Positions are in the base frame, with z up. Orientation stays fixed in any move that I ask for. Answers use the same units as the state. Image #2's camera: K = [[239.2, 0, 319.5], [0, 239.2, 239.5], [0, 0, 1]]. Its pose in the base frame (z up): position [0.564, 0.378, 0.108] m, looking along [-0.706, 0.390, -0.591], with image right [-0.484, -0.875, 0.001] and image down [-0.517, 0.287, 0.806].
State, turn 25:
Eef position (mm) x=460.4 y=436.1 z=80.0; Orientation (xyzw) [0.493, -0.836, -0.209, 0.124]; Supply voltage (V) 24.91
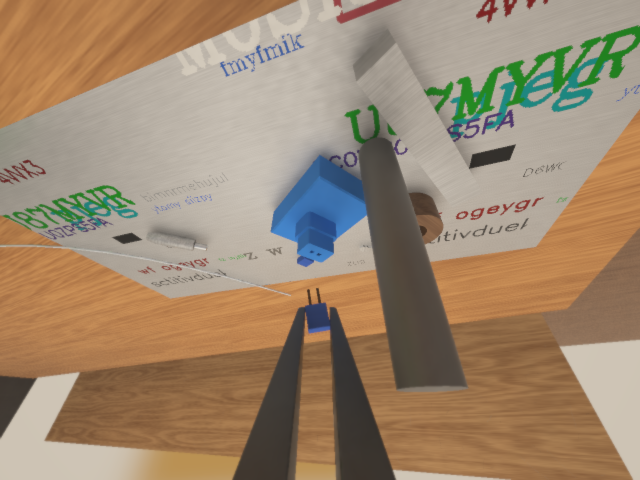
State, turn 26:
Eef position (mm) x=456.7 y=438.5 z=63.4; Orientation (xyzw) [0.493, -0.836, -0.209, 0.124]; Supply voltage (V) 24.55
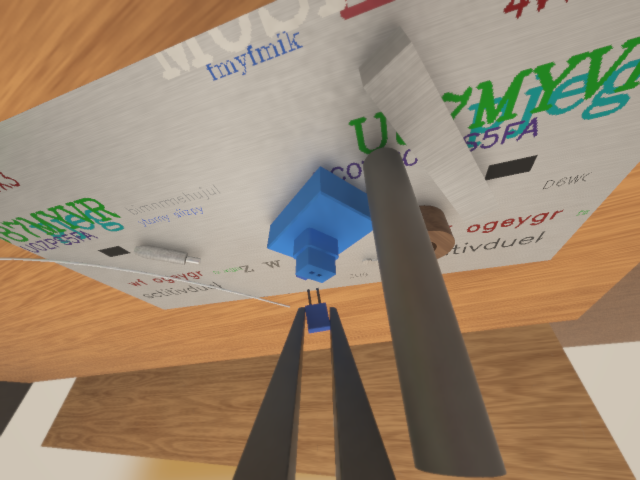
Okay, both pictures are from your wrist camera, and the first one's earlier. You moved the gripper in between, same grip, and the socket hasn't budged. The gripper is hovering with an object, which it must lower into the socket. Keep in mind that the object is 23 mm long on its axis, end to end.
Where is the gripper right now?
x=456.7 y=438.5 z=63.4
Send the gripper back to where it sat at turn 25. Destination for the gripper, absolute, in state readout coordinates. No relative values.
x=460.4 y=436.1 z=80.0
